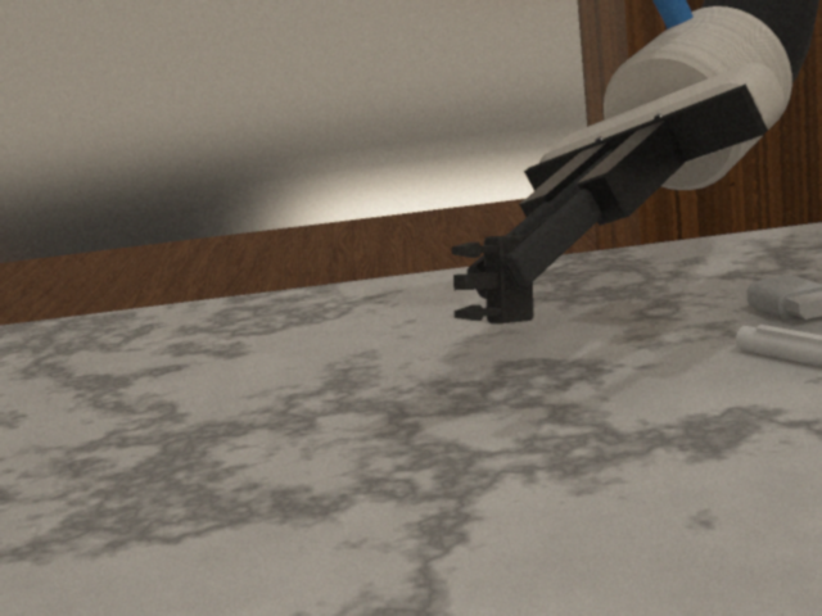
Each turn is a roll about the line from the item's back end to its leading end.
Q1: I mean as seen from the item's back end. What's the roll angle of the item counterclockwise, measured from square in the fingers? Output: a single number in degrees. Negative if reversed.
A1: 11
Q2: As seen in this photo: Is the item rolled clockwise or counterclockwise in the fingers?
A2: clockwise
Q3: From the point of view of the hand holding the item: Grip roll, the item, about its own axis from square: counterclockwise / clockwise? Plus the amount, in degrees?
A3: counterclockwise, 11°
